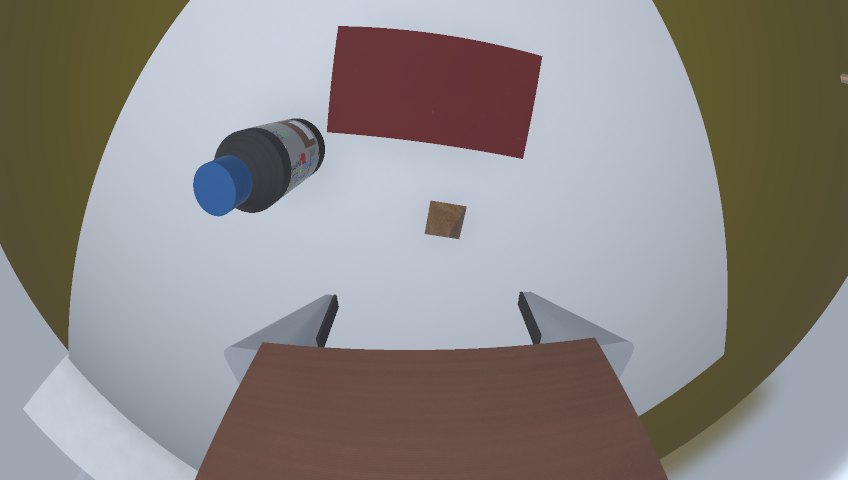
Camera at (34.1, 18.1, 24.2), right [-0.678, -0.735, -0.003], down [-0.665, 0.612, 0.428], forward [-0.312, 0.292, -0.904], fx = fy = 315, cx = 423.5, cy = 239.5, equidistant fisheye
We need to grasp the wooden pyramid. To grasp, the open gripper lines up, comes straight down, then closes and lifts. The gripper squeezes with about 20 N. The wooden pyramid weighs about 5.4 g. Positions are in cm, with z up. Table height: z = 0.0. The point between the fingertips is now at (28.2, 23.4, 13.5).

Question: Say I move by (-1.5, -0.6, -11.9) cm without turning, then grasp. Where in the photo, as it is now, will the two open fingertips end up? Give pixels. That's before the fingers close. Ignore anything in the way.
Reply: (394, 216) and (495, 214)

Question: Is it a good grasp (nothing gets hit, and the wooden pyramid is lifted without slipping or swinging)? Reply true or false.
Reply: false
